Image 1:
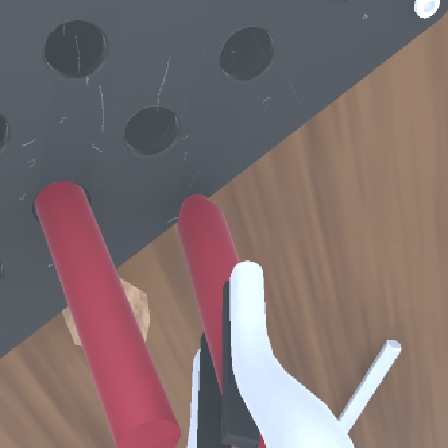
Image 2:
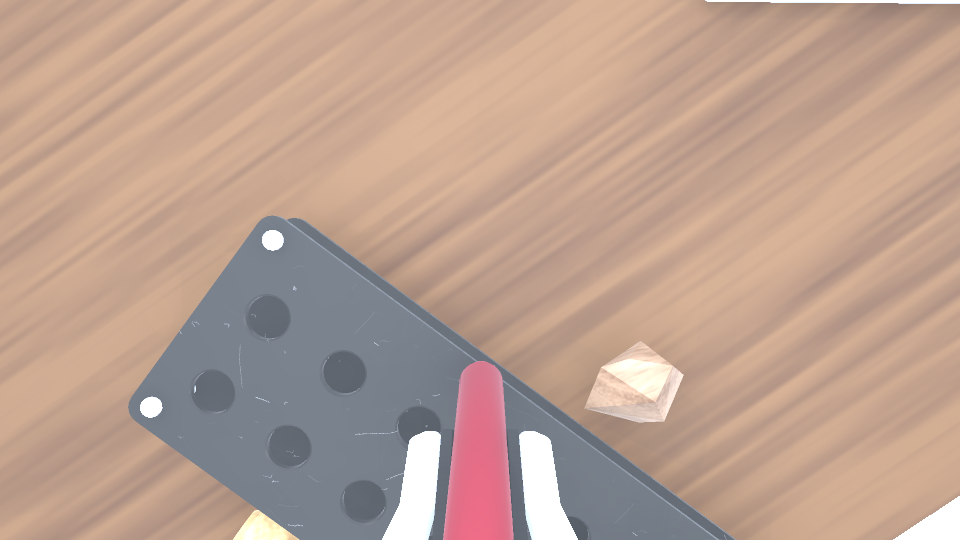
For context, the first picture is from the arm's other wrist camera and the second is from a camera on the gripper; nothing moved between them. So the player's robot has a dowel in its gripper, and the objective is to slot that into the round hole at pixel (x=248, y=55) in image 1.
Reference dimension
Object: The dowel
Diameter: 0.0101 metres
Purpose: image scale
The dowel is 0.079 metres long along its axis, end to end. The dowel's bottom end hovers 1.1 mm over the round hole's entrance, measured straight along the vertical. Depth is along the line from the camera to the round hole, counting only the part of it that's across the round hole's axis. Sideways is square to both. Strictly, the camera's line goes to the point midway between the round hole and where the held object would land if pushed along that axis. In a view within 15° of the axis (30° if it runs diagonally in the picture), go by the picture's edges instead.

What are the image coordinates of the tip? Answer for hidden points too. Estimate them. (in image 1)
[195, 206]

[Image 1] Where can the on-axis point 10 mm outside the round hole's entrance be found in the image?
[268, 82]

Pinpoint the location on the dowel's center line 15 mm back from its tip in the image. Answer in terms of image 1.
[209, 250]

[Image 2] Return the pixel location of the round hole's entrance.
[343, 373]

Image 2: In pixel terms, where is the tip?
[481, 372]

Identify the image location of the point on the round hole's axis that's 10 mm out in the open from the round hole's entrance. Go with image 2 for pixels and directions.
[334, 382]

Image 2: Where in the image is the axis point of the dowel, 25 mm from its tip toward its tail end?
[480, 417]

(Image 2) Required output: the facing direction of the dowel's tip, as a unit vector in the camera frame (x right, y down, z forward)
[0.01, -0.21, 0.98]

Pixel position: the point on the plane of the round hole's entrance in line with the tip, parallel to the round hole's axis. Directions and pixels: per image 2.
[481, 371]

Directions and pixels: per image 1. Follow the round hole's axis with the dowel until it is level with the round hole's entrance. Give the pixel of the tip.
[194, 203]

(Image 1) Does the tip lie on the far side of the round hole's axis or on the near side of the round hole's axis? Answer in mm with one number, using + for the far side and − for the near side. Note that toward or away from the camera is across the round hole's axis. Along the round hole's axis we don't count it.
23.7

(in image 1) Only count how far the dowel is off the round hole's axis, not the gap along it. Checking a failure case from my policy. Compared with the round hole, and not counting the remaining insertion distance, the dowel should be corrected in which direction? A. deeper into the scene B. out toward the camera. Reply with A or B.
B

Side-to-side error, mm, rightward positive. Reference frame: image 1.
-24.2 mm

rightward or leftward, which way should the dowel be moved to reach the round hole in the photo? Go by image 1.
rightward

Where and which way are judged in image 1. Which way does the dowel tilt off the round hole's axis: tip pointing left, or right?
right

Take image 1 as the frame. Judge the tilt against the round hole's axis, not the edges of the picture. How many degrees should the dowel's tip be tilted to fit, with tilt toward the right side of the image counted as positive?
-6°

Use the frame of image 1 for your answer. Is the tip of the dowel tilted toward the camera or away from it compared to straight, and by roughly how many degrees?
Away from the camera, 7°

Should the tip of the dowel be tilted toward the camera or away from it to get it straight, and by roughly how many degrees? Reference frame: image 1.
Toward the camera, 7°

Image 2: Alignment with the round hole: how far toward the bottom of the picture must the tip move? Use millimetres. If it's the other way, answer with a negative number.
0.5

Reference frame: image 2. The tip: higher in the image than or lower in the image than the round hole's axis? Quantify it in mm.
0.5 mm higher

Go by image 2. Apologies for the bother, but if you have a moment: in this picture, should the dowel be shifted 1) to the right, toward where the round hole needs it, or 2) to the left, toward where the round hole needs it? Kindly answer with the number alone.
2

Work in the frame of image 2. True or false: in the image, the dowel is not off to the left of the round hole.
True
